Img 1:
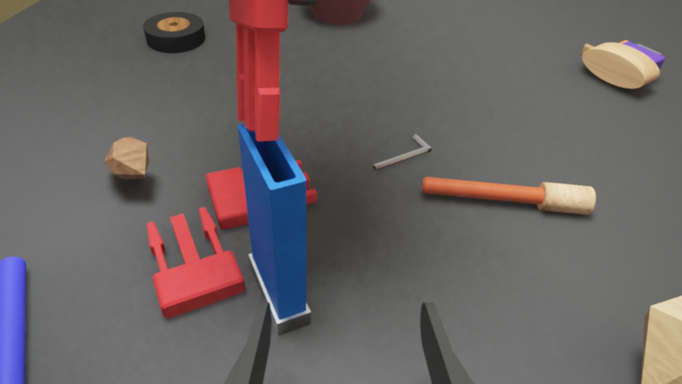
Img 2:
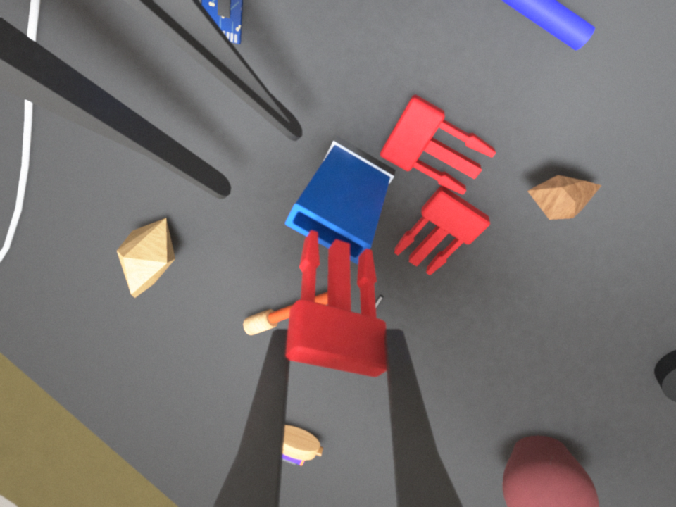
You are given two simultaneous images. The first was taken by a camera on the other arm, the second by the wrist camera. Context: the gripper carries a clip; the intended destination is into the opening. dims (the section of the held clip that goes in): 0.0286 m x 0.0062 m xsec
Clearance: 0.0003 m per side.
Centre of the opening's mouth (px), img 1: [269, 151]
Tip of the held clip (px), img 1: [256, 128]
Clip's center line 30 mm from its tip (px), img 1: [256, 24]
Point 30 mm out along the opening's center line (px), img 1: [264, 61]
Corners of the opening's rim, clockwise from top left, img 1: [245, 127], [265, 123], [297, 177], [275, 183]
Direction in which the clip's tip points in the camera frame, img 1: [-0.05, 0.92, 0.38]
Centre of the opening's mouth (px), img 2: [327, 234]
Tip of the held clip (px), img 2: [338, 245]
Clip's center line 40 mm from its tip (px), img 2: [339, 343]
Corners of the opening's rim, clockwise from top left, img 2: [298, 210], [364, 247], [356, 258], [291, 222]
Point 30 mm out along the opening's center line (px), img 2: [305, 282]
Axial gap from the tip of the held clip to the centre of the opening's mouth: 5.3 mm
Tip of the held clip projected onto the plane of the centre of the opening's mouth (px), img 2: [341, 237]
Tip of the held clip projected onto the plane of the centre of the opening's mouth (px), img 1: [258, 142]
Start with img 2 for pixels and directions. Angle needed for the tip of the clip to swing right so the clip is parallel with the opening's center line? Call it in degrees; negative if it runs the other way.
17
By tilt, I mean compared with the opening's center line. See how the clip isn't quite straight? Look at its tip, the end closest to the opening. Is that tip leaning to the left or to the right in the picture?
Left
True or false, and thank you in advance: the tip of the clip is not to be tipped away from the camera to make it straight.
False
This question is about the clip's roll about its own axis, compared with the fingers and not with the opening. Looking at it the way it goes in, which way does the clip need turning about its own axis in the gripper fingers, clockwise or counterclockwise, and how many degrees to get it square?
27° counterclockwise
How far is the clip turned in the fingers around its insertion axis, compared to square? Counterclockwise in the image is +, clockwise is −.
-27°
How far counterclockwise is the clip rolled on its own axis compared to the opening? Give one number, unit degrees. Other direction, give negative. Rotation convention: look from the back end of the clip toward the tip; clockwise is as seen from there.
-2
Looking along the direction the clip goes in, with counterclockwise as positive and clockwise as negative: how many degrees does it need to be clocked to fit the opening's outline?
2°
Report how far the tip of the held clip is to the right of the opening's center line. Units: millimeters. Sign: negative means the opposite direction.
5.5
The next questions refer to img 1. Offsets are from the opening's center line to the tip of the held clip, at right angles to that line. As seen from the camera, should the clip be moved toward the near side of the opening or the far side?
near
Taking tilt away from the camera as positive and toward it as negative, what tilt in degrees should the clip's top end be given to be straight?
-21°
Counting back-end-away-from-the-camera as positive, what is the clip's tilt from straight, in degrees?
21 degrees
